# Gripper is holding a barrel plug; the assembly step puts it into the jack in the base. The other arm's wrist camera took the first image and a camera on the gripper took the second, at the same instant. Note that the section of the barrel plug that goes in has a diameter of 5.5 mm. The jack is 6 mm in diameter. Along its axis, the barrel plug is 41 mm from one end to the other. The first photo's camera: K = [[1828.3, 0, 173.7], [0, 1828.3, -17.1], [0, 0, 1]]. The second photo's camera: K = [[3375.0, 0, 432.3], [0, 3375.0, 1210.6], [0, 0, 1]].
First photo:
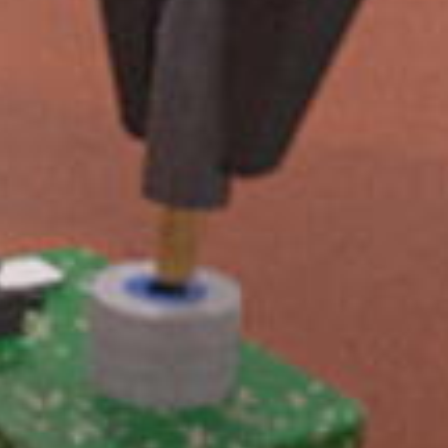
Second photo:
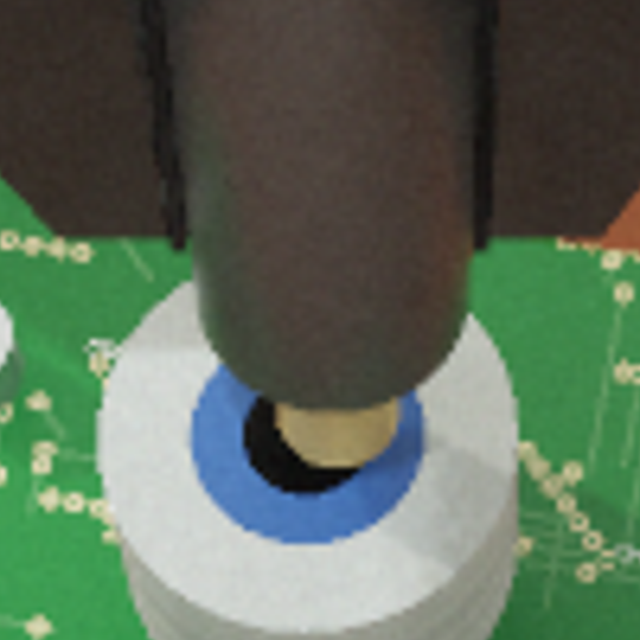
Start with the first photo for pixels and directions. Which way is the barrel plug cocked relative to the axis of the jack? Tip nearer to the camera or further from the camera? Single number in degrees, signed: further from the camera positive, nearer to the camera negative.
-2
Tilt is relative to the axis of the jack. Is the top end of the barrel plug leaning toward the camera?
No
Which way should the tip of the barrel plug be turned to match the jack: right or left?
Right
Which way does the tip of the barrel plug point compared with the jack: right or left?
Left
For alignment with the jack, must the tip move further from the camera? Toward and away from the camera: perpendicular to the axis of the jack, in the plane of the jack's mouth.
Yes
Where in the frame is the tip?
[173, 279]
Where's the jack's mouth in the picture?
[165, 289]
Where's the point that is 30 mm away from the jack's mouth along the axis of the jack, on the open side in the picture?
[182, 63]
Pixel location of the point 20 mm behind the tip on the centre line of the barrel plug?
[194, 128]
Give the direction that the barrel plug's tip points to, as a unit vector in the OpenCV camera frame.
[-0.13, 0.98, 0.17]
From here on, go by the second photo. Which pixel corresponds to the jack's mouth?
[307, 435]
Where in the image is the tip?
[338, 422]
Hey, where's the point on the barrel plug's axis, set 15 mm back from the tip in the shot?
[330, 238]
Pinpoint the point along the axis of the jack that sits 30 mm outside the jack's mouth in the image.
[263, 75]
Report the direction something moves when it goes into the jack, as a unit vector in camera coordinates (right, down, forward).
[0.02, 0.23, 0.97]
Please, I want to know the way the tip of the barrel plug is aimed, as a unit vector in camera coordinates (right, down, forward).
[0.00, 0.29, 0.96]
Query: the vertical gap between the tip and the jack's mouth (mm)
1.9
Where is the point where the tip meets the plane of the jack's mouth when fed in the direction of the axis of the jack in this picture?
[340, 441]
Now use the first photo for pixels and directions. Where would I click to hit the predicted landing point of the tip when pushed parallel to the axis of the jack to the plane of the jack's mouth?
[172, 293]
